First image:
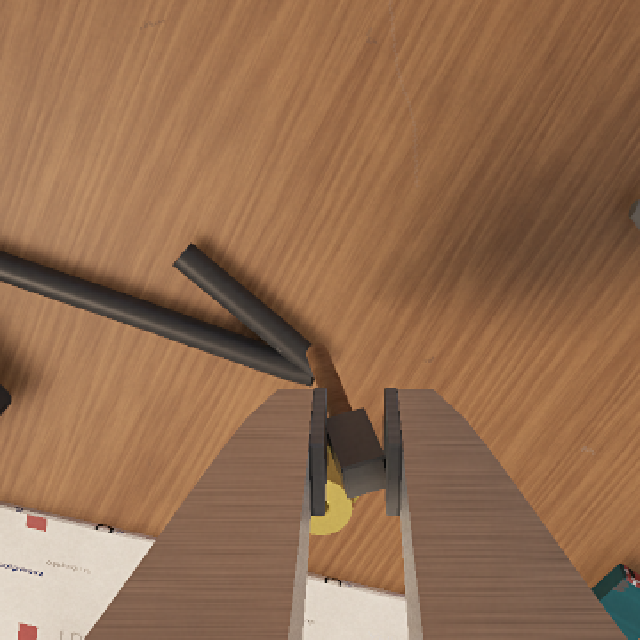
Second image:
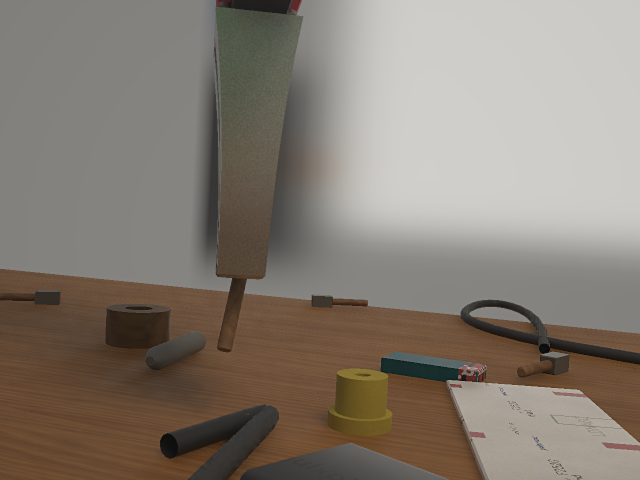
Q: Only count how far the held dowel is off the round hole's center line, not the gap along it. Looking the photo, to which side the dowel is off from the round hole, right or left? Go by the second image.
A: Left

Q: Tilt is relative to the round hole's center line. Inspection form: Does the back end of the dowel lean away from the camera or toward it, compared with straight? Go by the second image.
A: The back end leans 20° away from the camera.

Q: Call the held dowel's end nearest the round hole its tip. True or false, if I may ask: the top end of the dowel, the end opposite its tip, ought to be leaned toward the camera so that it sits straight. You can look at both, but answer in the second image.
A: True

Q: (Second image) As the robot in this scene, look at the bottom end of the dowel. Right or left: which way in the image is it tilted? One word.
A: left

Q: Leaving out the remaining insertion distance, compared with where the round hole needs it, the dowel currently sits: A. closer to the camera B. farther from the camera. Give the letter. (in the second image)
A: A

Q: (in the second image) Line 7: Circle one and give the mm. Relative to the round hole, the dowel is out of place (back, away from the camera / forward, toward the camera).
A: Forward, toward the camera, 4.6 mm
